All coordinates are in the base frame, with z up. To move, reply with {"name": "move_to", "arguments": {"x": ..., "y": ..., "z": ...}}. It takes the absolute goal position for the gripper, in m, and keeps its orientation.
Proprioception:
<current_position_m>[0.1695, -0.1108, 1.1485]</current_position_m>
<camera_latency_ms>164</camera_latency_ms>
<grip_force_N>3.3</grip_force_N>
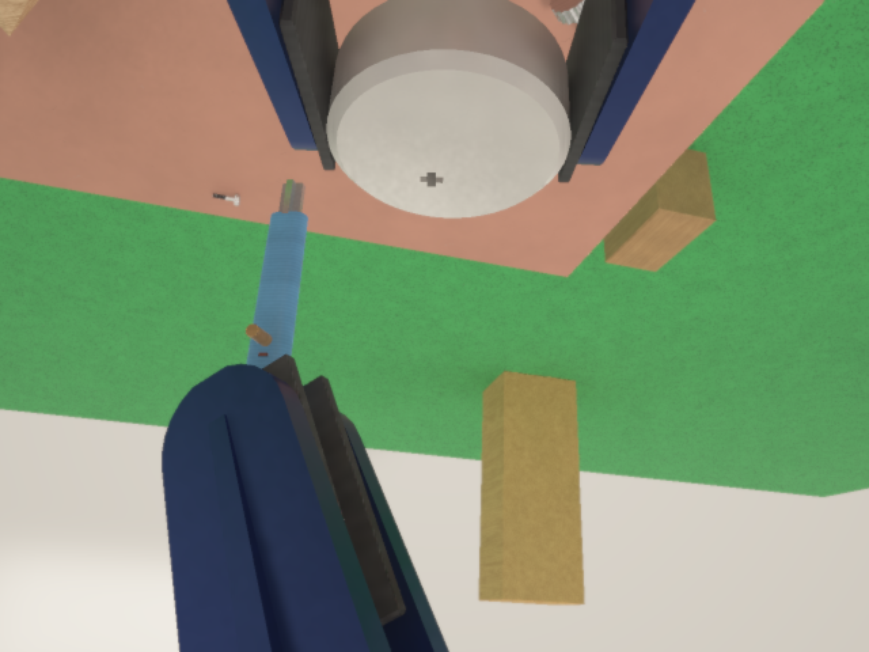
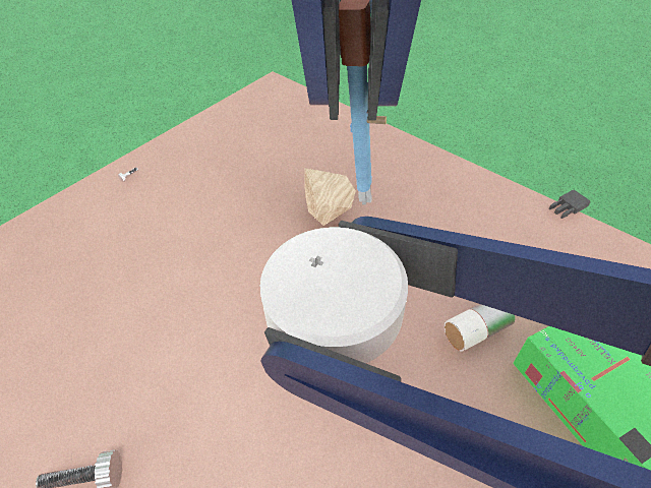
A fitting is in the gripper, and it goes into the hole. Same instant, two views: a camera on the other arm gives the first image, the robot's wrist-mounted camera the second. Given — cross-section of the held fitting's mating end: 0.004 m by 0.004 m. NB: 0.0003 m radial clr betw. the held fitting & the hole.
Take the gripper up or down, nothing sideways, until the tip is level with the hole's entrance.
{"name": "move_to", "arguments": {"x": 0.1695, "y": -0.1108, "z": 1.1418}}
